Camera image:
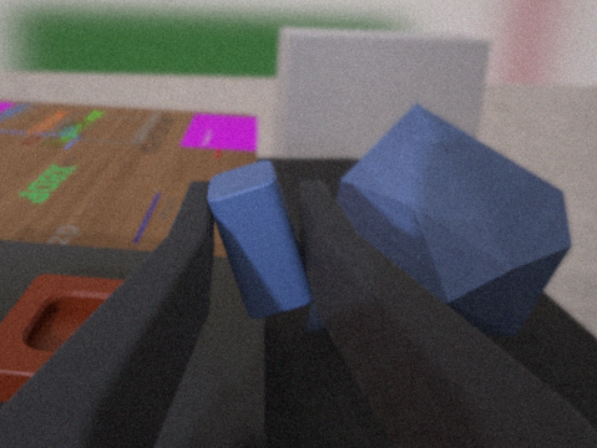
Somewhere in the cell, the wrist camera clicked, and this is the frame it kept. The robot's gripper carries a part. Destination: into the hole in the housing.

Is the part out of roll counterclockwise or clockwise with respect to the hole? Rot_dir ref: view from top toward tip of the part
counterclockwise
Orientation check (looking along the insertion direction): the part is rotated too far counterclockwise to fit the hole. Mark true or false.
True
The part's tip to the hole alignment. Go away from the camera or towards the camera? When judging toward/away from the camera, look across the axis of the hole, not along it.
away
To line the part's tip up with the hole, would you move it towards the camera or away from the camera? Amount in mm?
away, 13.0 mm
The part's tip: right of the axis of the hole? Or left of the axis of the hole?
right
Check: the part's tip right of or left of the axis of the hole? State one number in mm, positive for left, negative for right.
-45.2
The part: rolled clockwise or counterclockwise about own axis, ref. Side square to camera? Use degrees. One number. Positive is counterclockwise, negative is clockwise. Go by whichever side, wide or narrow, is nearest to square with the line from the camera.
-6
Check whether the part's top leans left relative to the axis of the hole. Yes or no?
yes
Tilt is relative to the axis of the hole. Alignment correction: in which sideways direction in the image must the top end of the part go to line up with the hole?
Right
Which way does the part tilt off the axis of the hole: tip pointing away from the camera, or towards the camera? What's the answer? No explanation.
towards
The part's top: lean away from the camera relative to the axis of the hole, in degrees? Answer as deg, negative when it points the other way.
4
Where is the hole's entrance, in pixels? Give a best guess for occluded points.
[77, 319]
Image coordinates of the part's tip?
[279, 292]
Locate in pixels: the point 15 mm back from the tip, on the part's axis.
[258, 230]
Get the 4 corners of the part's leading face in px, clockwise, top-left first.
[248, 284], [304, 267], [313, 303], [250, 321]
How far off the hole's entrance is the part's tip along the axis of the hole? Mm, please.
15.0 mm
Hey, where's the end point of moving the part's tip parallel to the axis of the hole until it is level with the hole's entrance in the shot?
[274, 353]
